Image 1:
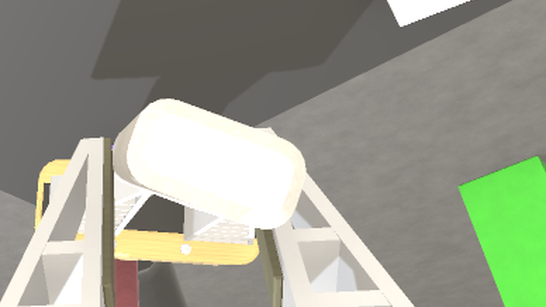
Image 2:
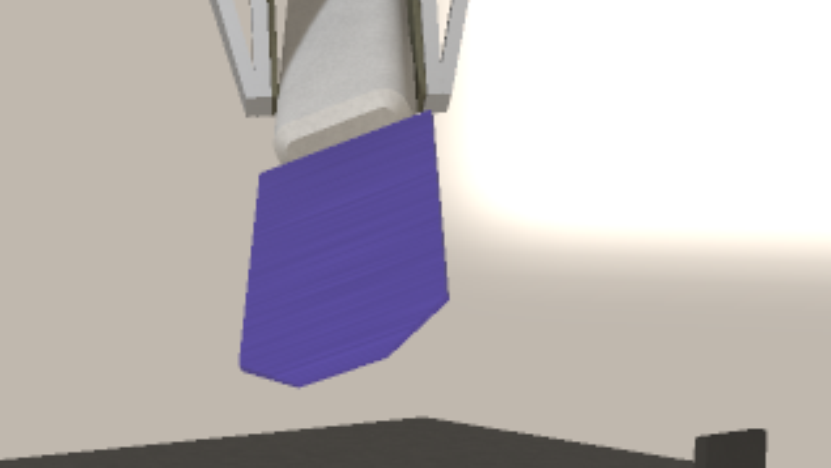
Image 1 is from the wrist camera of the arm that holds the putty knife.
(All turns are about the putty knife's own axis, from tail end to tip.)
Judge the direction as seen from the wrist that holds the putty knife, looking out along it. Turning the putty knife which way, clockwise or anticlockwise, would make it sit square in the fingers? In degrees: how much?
Anticlockwise, 24°

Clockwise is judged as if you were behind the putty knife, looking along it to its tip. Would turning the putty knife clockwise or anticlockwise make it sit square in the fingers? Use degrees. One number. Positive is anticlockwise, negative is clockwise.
24

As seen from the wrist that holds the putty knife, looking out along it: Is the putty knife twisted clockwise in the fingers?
Yes
